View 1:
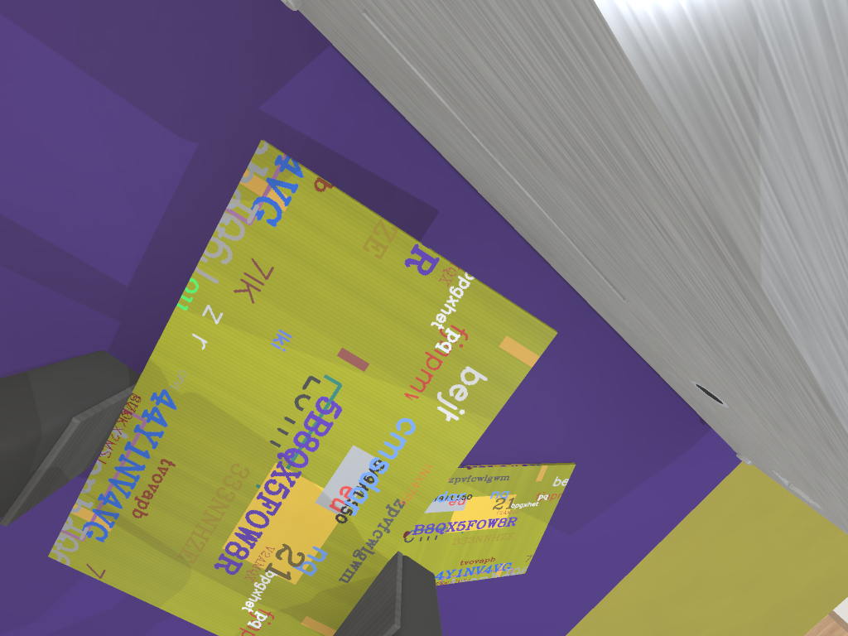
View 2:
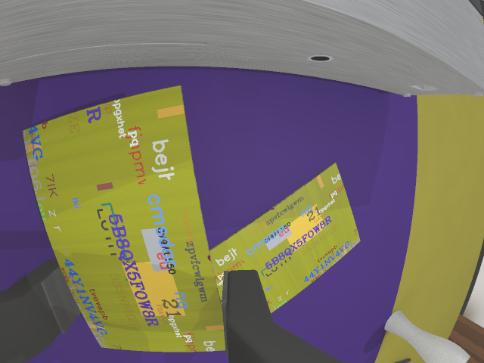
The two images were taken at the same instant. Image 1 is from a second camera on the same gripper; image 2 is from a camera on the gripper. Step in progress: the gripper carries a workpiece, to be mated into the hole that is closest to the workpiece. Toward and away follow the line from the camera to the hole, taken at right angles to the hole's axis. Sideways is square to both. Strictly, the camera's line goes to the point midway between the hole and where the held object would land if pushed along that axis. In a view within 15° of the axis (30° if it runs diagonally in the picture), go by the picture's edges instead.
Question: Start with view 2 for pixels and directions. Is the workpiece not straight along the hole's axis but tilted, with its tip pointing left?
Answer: Yes
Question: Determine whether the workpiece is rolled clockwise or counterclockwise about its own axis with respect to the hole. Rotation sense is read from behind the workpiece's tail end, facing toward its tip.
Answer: Counterclockwise
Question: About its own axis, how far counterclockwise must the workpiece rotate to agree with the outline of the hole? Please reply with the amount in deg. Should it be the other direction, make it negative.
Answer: -19
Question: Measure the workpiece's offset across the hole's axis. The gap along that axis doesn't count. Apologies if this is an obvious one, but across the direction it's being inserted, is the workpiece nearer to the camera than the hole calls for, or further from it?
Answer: further
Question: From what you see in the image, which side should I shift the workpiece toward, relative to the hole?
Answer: The right
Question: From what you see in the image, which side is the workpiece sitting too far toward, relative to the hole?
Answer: The left
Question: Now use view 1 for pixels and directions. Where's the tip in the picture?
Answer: (418, 240)
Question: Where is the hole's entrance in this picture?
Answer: (527, 192)
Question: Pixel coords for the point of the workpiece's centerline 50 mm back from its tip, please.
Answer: (268, 480)
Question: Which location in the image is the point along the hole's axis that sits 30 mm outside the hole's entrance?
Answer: (386, 359)
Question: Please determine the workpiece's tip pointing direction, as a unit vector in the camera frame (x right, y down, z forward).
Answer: [0.54, -0.82, -0.19]
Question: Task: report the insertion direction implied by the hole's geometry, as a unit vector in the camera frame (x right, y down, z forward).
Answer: [0.64, -0.75, -0.15]
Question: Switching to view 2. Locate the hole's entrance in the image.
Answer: (95, 45)
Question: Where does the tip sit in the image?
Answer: (87, 108)
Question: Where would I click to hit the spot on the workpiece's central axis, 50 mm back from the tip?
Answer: (128, 274)
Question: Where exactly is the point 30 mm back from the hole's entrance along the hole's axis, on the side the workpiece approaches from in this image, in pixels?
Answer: (97, 169)
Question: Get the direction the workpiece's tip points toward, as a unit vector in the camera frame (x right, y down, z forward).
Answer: [-0.13, -0.96, -0.24]
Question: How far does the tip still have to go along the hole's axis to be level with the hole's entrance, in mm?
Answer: 14.2 mm
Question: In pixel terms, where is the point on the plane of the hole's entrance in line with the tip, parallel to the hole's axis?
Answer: (88, 58)
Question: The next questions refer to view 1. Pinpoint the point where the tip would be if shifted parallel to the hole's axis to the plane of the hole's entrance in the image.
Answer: (479, 166)
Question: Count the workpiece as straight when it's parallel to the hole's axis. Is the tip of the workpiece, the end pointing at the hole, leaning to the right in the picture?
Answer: No
